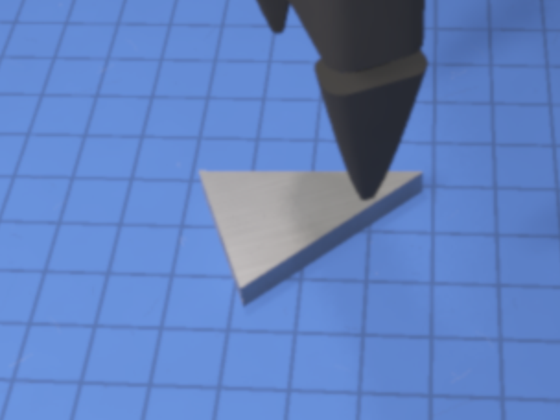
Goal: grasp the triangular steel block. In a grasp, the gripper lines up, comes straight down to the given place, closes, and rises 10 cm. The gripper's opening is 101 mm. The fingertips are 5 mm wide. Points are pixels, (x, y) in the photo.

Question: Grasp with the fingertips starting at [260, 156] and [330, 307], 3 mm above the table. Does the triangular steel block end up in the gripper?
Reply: Yes.
